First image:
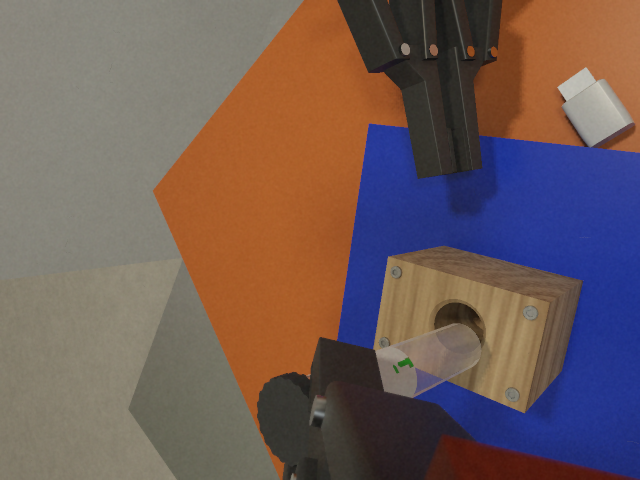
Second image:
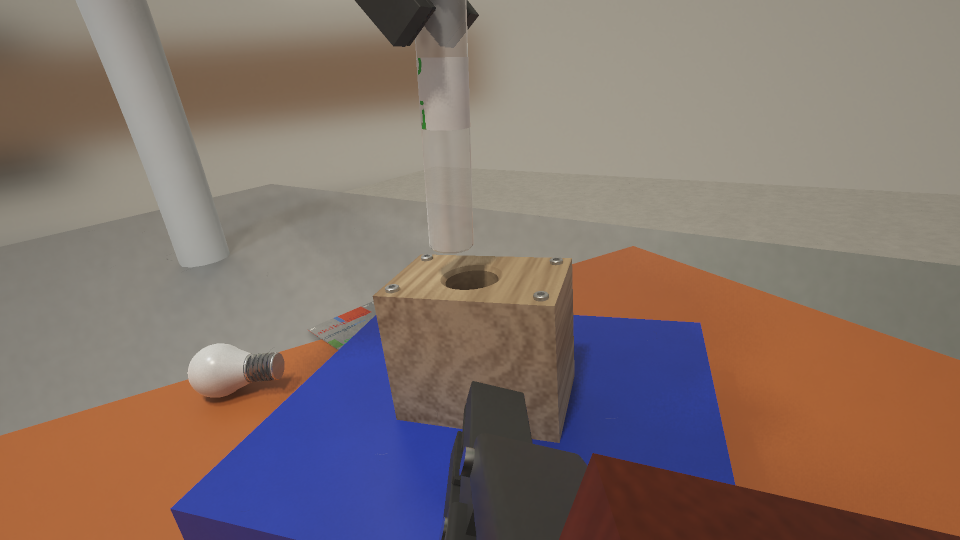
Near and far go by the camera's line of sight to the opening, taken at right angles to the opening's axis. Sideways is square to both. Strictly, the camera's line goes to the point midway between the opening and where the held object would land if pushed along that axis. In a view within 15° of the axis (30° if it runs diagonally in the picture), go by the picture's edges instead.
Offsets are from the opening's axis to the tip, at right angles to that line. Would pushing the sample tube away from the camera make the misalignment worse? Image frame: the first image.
No
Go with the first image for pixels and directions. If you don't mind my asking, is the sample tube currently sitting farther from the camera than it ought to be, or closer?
closer
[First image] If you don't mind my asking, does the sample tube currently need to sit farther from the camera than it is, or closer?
farther
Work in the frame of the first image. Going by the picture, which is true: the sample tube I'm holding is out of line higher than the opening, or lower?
lower
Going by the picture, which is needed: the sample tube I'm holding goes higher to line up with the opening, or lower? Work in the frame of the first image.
higher
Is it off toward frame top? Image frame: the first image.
No
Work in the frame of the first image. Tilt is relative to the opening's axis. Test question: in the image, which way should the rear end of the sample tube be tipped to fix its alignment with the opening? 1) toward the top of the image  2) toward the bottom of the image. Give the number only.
2
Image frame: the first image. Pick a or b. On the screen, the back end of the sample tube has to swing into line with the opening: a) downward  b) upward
a
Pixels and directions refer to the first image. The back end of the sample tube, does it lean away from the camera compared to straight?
Yes
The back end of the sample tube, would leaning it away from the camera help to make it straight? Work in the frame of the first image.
No
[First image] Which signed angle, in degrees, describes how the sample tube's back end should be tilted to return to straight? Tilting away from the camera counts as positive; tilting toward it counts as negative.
-3°
